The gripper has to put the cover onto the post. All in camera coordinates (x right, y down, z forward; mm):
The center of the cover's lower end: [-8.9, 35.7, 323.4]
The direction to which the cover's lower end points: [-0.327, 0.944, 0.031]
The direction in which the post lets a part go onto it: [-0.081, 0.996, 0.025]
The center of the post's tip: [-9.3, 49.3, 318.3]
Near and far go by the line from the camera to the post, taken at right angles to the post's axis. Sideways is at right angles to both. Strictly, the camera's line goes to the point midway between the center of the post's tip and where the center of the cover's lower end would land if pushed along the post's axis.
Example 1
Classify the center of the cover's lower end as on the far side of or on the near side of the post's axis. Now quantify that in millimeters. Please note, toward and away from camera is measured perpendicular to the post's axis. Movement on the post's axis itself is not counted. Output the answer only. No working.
far side, 5 mm
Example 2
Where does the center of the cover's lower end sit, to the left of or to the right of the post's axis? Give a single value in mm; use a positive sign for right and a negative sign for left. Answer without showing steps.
-1
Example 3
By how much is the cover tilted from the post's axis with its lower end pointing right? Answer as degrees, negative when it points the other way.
-14
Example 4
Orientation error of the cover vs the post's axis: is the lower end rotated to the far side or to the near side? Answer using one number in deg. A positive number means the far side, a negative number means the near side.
+1
